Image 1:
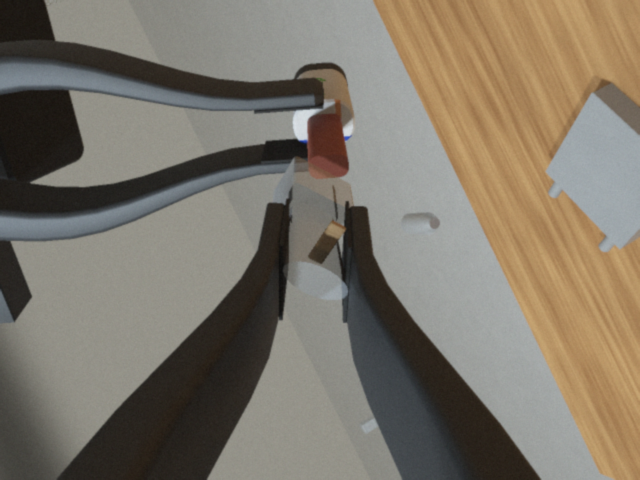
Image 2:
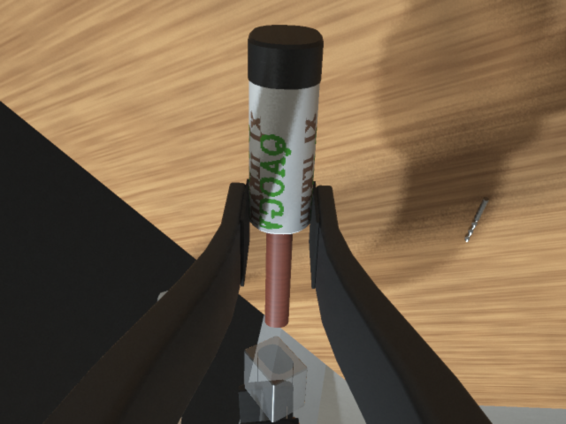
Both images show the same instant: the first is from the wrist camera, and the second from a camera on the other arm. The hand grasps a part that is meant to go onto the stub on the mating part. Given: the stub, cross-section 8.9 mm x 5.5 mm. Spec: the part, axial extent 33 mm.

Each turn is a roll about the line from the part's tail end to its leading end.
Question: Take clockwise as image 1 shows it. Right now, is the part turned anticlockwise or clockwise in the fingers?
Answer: clockwise
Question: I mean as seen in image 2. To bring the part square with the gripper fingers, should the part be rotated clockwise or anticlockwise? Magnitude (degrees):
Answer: clockwise, 28°
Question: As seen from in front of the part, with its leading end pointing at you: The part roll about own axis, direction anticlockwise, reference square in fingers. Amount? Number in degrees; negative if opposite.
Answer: 28
